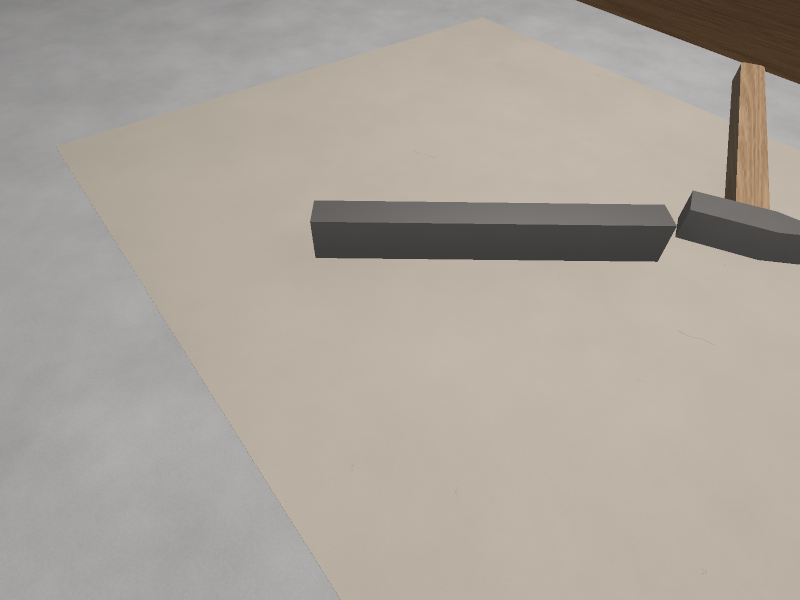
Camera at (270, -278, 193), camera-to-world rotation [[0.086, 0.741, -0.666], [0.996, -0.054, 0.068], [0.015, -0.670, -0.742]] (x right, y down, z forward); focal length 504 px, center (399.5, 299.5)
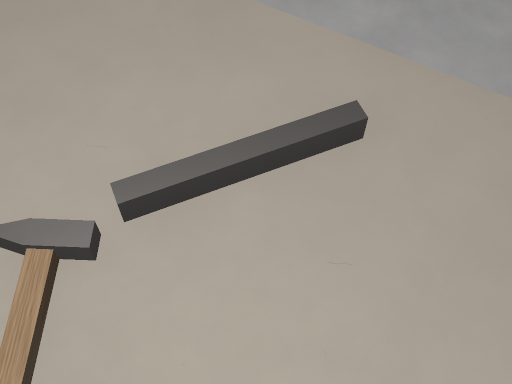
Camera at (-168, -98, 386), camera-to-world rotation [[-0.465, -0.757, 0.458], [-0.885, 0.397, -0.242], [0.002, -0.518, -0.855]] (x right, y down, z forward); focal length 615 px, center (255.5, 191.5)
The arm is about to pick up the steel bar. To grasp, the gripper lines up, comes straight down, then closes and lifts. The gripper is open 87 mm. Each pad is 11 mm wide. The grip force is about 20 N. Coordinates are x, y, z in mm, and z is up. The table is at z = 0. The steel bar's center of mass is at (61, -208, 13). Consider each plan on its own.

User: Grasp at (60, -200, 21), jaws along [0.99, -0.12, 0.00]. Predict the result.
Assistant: It's held firmly, and lifts cleanly.

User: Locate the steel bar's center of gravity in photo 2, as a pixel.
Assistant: (243, 159)

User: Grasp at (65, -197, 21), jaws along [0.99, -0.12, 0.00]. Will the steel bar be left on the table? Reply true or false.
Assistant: false

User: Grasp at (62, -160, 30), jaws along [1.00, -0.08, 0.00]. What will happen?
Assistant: The fingers miss it, and close on air.

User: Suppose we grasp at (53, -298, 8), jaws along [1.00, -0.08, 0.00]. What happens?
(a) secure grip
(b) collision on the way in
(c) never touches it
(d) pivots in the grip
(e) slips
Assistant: d

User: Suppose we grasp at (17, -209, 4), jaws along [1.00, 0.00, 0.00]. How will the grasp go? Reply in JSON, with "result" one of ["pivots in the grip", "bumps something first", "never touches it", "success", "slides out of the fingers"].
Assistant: {"result": "bumps something first"}

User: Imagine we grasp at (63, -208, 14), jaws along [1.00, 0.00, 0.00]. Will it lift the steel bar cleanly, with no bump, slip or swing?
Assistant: Yes.

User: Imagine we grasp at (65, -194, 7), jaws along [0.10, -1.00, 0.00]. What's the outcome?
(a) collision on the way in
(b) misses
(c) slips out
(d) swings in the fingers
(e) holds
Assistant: a
